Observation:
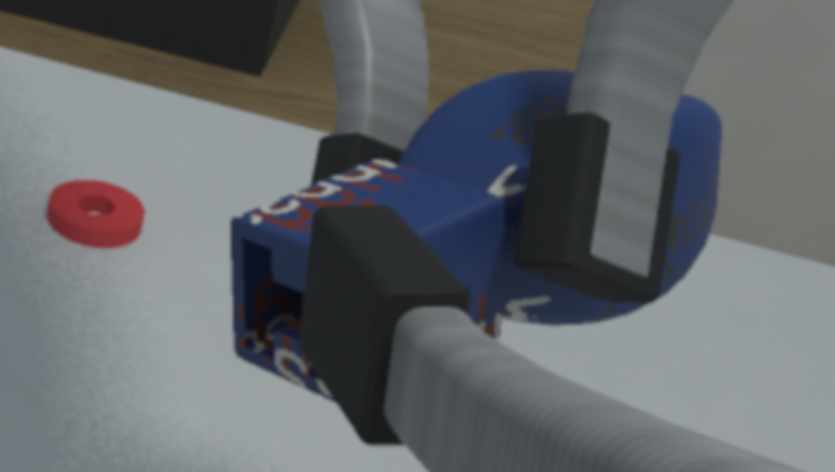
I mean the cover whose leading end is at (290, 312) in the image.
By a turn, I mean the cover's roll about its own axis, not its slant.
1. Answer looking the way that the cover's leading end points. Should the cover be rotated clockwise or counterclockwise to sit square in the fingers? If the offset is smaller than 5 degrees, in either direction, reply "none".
clockwise
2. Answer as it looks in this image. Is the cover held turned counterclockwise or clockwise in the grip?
clockwise
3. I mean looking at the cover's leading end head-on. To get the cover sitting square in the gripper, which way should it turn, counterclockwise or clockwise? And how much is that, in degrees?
counterclockwise, 18.6 degrees
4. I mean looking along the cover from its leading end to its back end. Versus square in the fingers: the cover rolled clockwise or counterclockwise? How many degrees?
clockwise, 18.6 degrees
